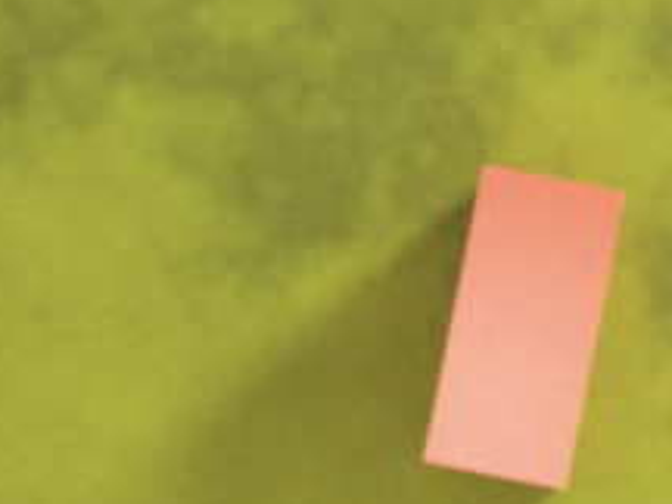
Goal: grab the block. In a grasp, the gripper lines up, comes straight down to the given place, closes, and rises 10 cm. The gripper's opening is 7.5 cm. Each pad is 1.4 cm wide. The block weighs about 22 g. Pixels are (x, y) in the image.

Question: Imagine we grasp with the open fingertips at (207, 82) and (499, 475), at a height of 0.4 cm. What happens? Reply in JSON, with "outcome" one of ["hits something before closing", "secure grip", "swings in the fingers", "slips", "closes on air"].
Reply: {"outcome": "hits something before closing"}
